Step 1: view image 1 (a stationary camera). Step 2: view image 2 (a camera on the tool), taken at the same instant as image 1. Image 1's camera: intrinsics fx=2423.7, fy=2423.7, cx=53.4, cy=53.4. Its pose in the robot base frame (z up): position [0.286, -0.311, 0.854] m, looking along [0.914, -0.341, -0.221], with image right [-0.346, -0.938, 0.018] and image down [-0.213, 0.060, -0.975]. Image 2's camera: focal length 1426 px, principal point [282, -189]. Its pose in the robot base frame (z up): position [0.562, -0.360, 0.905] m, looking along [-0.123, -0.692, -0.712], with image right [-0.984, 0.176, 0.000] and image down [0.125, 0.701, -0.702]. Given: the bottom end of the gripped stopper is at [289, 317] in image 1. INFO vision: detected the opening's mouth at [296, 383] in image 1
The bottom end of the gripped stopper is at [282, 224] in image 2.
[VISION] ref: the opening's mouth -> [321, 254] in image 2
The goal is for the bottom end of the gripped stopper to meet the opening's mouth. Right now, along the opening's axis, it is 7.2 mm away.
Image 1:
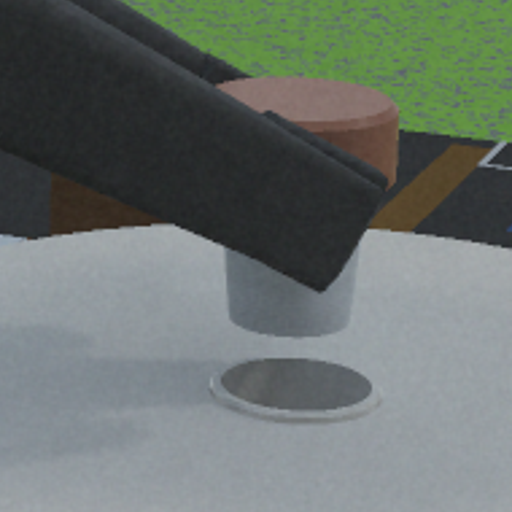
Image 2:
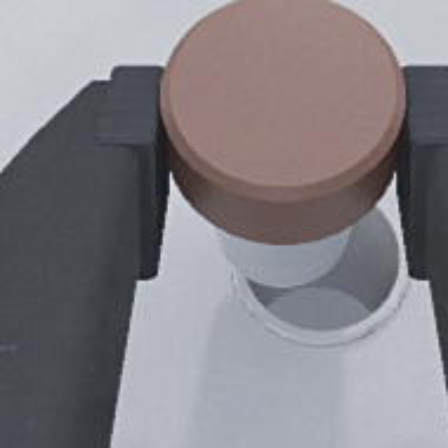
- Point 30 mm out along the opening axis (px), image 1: [306, 151]
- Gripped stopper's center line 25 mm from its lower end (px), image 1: [297, 125]
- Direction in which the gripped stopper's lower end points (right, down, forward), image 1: [-0.02, 0.98, 0.22]
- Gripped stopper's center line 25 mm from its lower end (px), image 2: [282, 104]
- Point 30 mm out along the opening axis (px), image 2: [326, 116]
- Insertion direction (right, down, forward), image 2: [0.00, 0.70, 0.71]
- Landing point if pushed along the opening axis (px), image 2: [282, 254]
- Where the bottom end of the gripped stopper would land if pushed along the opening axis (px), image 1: [286, 371]
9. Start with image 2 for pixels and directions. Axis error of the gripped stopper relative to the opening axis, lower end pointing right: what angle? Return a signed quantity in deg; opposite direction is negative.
0
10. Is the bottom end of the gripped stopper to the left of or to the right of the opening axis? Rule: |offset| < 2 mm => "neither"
Left
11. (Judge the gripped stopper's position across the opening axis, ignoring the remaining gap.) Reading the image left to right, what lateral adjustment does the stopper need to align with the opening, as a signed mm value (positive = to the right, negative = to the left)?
+4.5 mm
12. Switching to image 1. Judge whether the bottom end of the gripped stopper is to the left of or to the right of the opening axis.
Left
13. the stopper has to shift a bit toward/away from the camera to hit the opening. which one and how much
toward, 4.4 mm
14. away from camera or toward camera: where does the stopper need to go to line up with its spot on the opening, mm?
toward camera, 4.4 mm
